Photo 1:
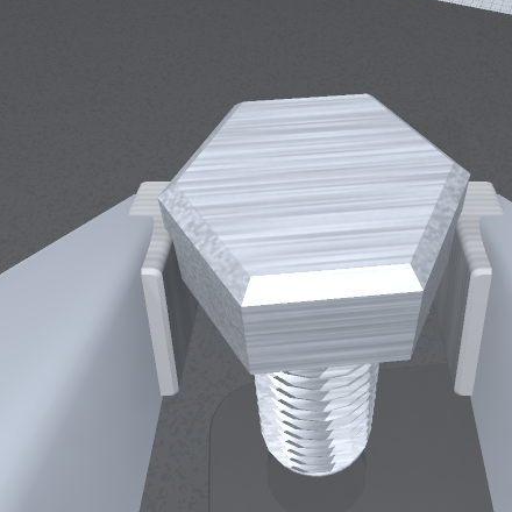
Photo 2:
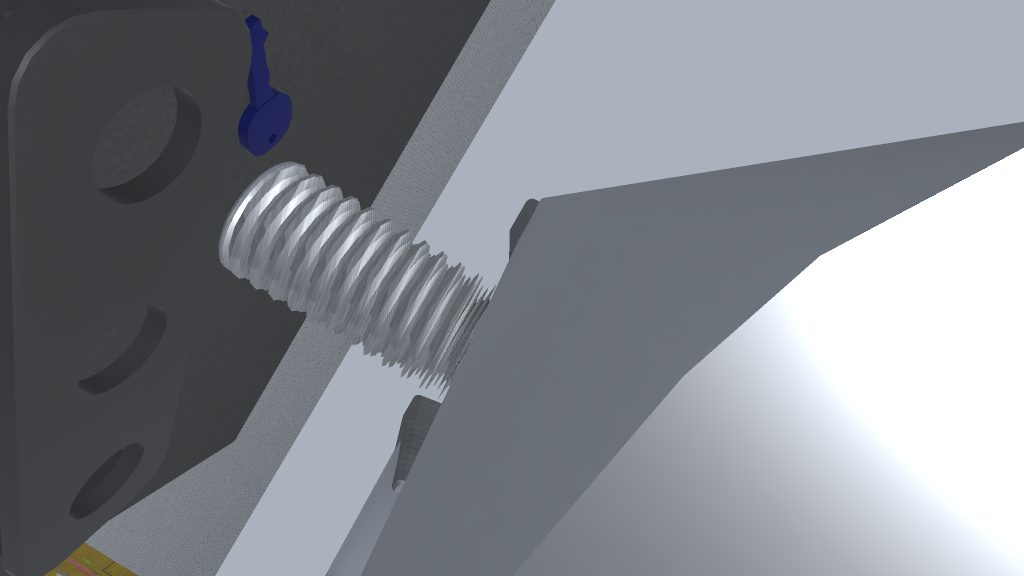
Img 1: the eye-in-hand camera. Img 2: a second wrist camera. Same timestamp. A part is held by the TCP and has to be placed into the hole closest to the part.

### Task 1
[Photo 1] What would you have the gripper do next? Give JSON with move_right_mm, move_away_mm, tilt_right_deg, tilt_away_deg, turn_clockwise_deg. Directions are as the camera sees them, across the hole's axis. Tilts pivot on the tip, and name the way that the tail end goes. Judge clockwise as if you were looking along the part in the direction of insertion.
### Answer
{"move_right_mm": 0.0, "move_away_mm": 0.1, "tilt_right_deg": 0, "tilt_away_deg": 0, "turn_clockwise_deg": 0}
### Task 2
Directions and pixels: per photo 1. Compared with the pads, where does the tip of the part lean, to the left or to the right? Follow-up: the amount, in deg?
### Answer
0.0 degrees
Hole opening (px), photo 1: [316, 466]
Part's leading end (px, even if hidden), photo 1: [316, 422]
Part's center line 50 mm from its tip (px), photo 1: [316, 245]
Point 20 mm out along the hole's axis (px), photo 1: [316, 421]
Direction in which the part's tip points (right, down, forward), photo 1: [0.00, 0.71, 0.71]
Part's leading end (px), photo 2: [261, 214]
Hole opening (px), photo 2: [151, 146]
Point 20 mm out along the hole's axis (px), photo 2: [262, 214]
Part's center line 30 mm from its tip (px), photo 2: [428, 317]
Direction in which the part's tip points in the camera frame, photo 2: [-0.85, -0.52, 0.00]
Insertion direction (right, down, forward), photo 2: [-0.85, -0.52, 0.00]
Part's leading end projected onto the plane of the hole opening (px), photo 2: [151, 146]
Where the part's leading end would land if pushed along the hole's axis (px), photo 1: [316, 467]
